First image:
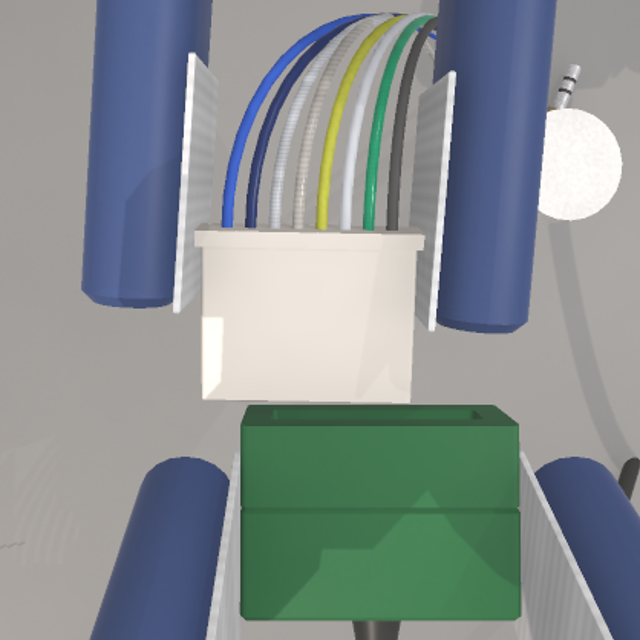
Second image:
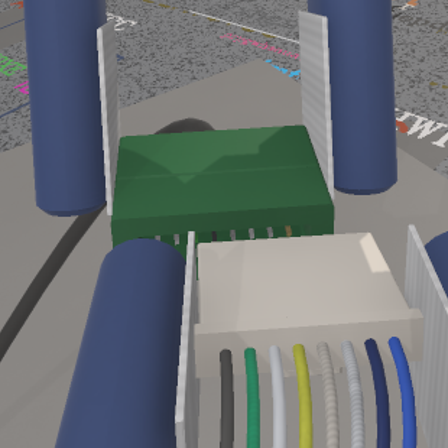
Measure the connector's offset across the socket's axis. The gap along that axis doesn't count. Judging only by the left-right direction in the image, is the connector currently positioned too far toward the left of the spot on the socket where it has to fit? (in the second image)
No

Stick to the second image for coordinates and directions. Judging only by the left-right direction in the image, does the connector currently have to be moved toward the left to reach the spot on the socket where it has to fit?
Yes

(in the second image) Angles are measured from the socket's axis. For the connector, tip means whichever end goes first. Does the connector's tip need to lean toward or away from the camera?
It needs to lean toward the camera.

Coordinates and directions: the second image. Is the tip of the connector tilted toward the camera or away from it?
away

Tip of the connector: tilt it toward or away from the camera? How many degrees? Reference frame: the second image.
Toward, 12°
